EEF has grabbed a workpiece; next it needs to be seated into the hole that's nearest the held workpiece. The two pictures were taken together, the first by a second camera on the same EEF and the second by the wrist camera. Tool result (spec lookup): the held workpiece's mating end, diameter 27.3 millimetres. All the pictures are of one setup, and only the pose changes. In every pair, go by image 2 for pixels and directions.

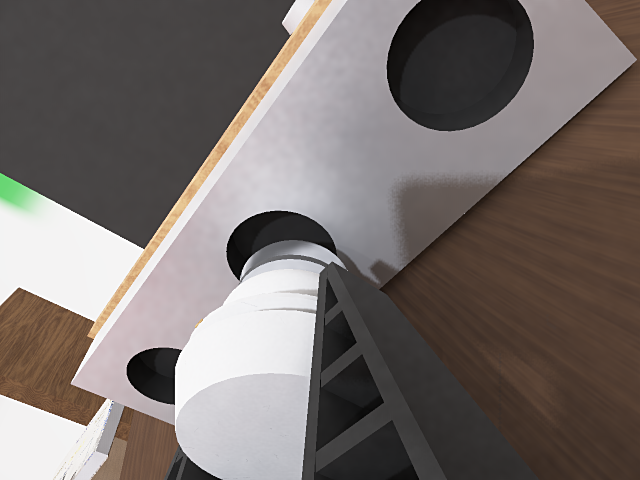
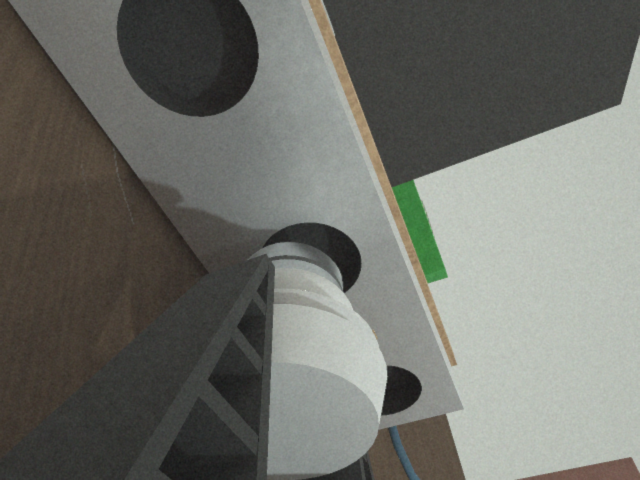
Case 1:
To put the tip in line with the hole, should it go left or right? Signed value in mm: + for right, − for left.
4.9
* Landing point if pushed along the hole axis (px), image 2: (291, 269)

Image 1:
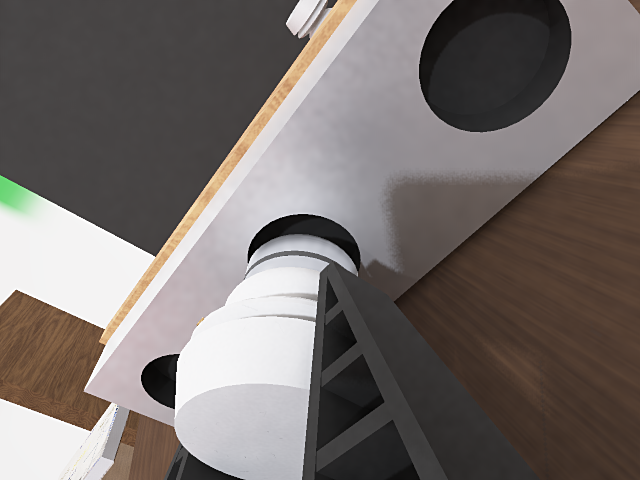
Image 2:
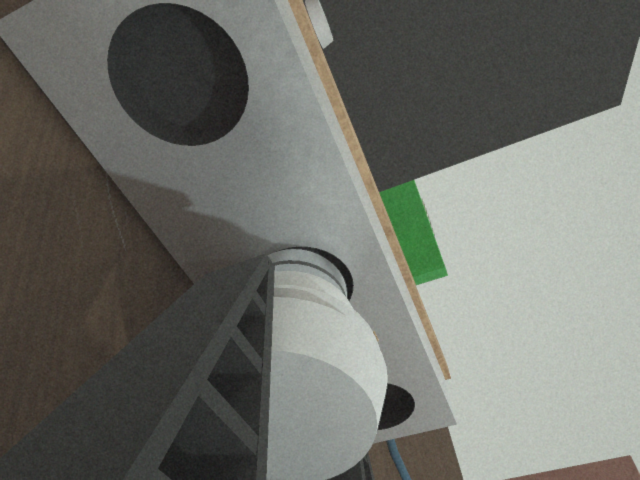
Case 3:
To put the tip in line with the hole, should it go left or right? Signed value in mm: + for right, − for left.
1.7
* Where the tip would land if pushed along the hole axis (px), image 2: (296, 284)

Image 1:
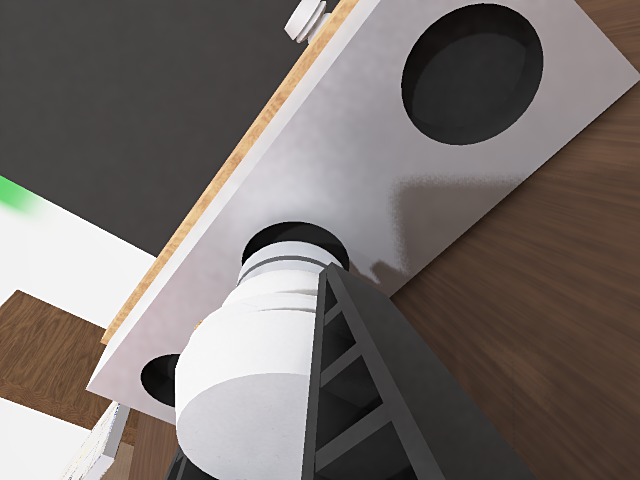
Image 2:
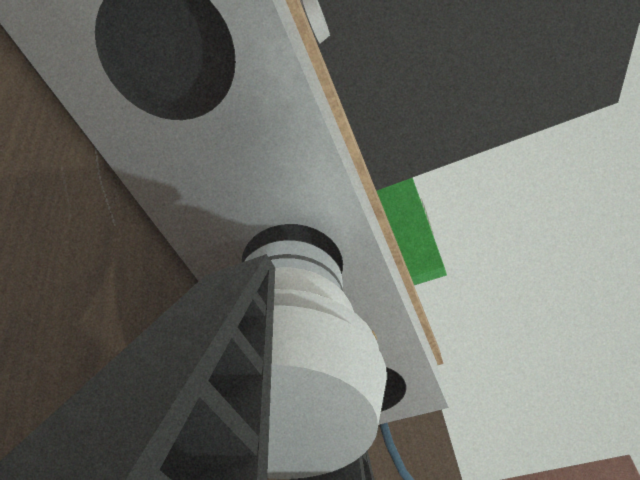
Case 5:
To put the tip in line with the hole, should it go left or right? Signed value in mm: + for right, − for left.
0.1
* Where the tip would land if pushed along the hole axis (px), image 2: (292, 265)

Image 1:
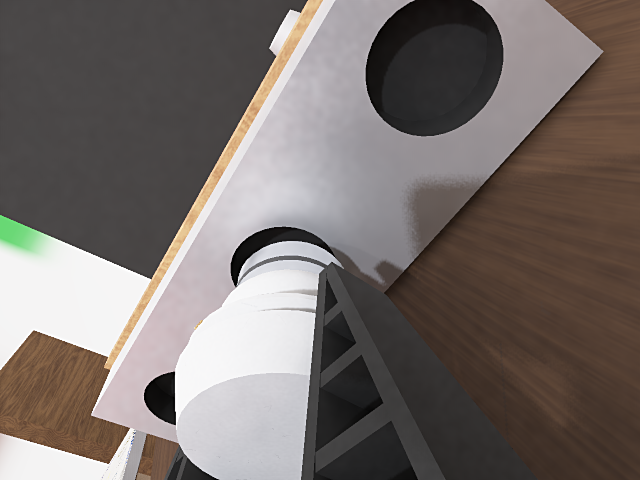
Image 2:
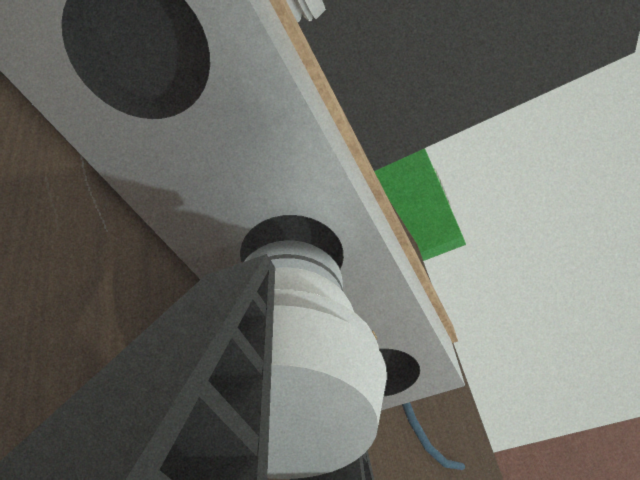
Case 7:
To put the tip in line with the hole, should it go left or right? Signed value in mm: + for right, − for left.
0.0
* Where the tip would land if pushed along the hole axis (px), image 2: (291, 265)

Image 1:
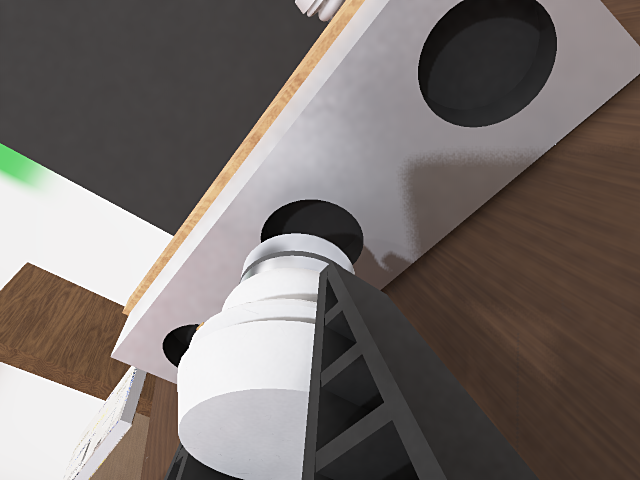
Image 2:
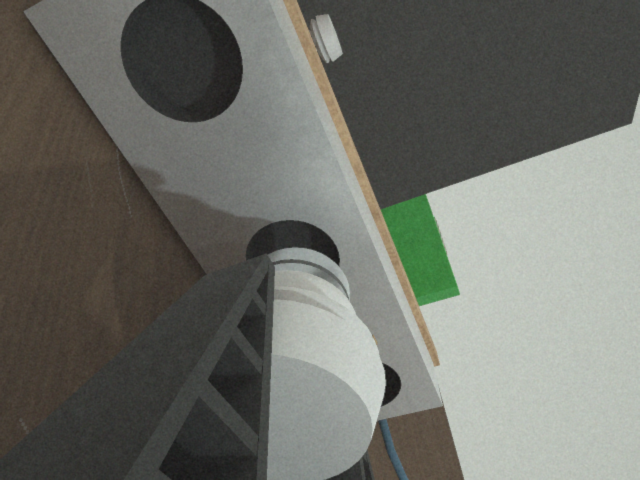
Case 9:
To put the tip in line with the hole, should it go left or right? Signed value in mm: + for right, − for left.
-2.8
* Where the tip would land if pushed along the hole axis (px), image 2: (302, 257)

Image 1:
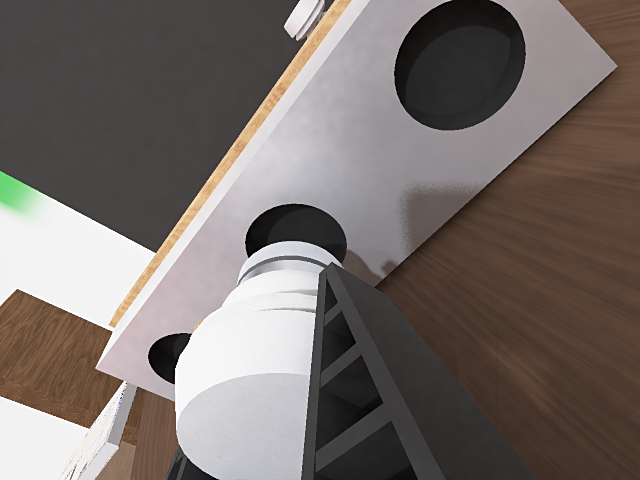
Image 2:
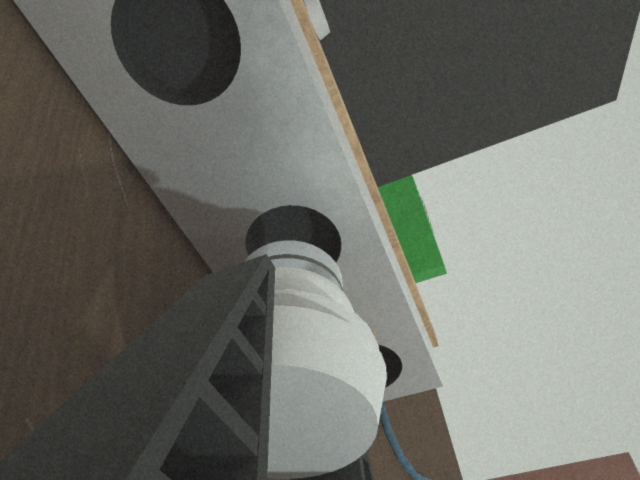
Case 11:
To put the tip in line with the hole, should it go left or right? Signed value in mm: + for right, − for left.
0.0
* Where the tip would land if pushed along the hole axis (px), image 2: (293, 246)
